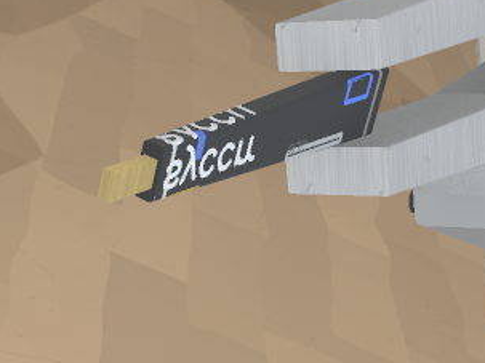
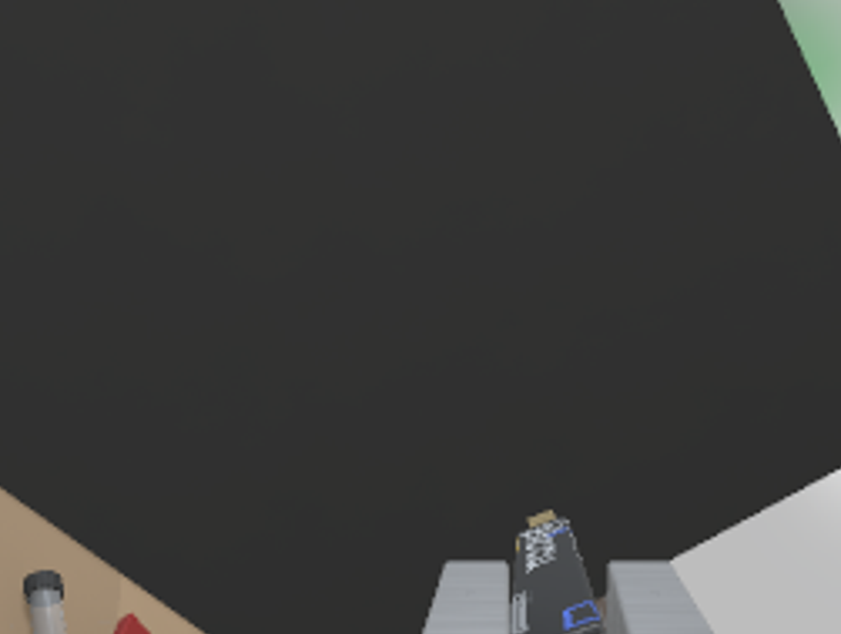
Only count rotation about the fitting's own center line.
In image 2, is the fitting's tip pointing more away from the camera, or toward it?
away
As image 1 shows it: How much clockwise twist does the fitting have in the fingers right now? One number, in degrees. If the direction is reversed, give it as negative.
21.4
